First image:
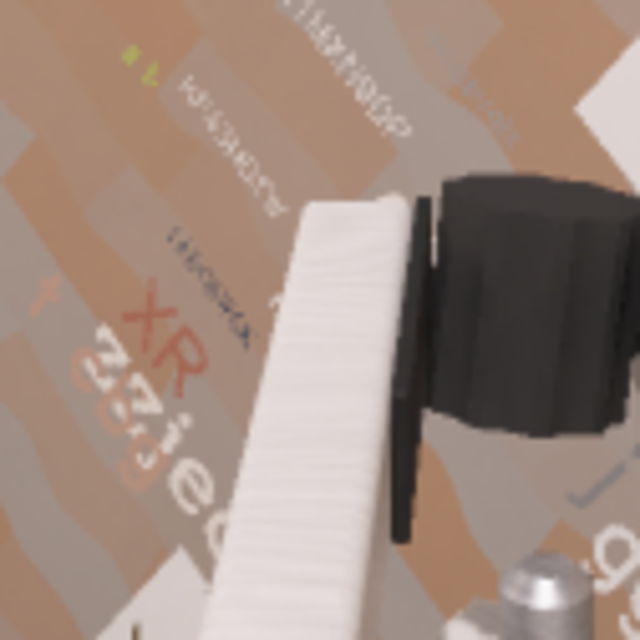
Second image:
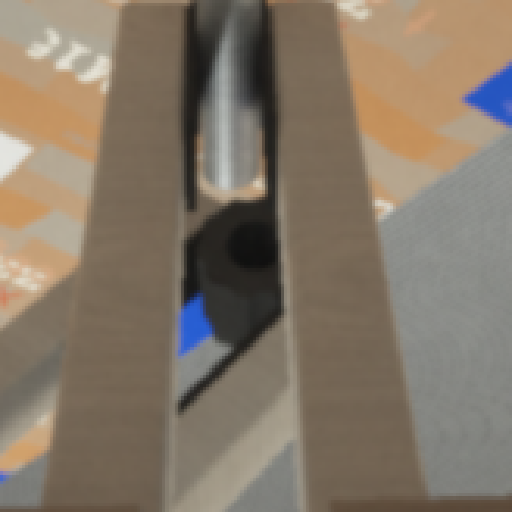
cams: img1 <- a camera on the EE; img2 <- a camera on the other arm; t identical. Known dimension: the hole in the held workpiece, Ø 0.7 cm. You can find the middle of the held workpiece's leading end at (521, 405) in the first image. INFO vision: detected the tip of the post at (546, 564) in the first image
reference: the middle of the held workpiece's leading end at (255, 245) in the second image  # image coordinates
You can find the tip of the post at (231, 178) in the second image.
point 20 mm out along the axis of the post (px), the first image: (551, 306)
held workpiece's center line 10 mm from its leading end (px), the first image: (539, 266)
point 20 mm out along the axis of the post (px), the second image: (232, 295)
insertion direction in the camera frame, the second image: [0.01, -0.79, -0.61]
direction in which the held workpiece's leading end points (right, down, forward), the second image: [-0.02, -0.65, -0.76]
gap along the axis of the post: 11 mm
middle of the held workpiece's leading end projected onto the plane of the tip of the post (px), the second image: (255, 176)
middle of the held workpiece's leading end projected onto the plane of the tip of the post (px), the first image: (520, 549)
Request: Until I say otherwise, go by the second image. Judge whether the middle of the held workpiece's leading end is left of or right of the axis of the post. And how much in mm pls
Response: right, 3 mm
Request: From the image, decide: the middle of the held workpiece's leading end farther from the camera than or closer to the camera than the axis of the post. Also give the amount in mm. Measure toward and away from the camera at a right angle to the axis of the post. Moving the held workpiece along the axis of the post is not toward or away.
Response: 0 mm
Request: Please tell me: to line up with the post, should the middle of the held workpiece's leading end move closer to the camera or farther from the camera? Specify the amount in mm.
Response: 0 mm
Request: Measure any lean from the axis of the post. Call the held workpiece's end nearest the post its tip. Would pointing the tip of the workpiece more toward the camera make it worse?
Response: Yes
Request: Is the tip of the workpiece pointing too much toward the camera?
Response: Yes
